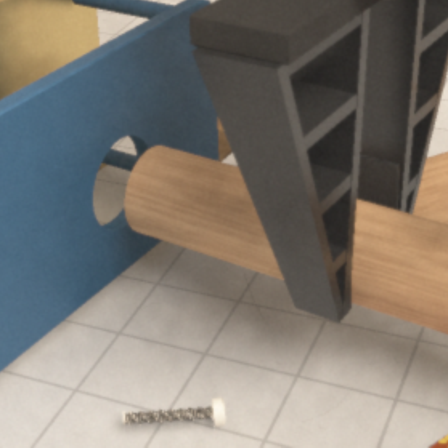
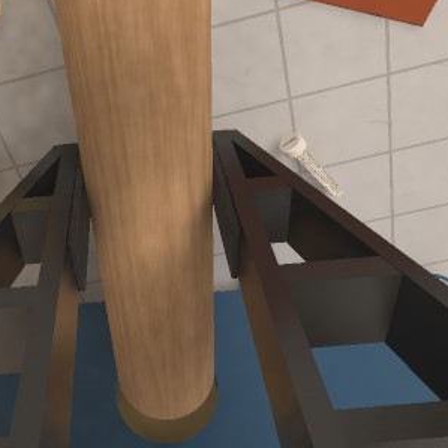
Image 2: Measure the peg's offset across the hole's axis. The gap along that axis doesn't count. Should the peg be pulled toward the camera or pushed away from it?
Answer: pushed

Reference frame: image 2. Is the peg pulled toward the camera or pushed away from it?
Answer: pulled
